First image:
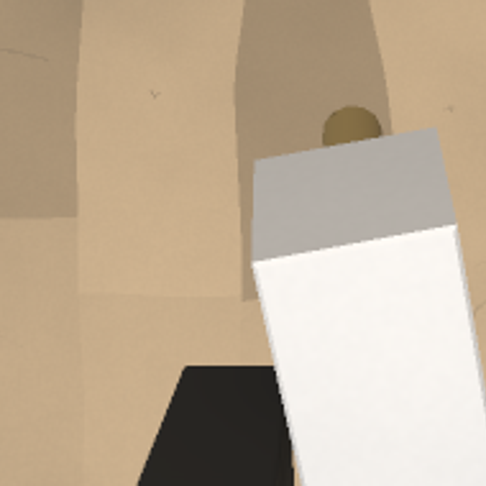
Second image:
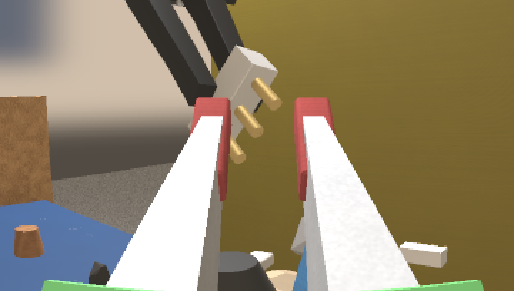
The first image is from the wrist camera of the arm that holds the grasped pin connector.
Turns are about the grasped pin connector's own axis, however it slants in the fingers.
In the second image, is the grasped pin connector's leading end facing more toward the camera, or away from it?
Toward

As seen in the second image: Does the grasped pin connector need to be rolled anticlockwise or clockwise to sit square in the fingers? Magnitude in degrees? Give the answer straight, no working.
9 degrees anticlockwise
